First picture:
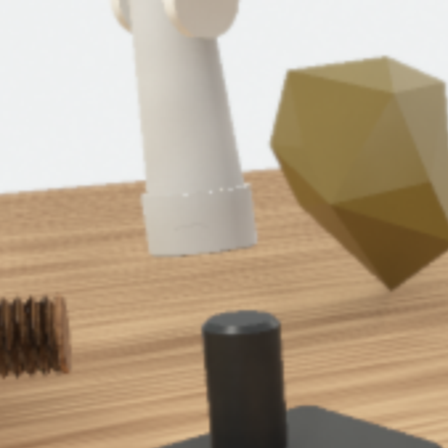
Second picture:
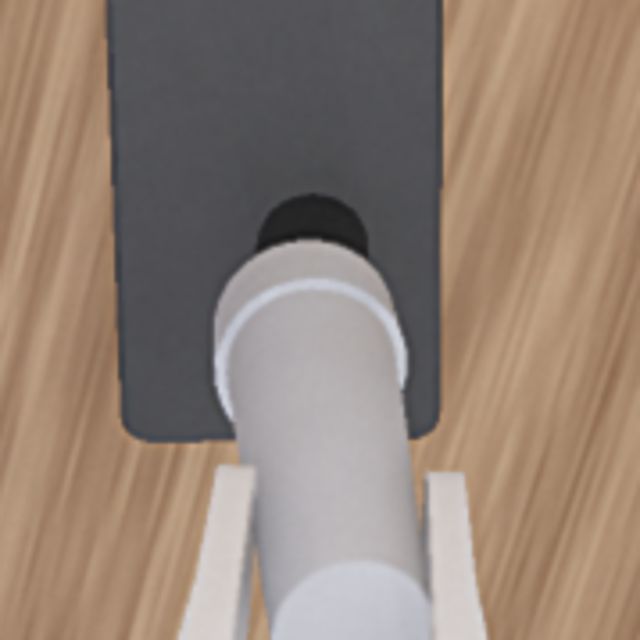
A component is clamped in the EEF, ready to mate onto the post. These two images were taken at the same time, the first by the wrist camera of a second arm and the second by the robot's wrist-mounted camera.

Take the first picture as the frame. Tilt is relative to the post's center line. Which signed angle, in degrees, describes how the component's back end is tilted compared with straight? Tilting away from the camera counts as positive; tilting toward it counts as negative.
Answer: +5°
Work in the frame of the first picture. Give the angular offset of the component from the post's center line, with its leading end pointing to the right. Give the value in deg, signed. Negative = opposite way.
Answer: 3
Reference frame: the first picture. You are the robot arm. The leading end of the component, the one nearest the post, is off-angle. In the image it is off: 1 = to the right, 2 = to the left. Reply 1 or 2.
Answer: 1
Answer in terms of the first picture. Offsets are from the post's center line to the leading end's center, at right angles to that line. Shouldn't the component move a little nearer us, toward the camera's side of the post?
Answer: No
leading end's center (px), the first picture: [204, 249]
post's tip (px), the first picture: [240, 318]
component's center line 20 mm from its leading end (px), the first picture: [186, 119]
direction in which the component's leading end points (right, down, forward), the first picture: [0.09, 0.96, 0.26]
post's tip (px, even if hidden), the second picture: [305, 327]
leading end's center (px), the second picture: [304, 324]
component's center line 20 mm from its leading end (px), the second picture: [320, 426]
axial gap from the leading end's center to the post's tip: 12 mm
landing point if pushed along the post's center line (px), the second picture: [309, 275]
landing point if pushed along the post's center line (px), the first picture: [210, 324]
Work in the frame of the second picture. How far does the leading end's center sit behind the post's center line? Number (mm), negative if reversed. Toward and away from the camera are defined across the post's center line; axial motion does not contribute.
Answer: -6
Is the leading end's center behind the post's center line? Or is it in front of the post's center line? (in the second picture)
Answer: in front
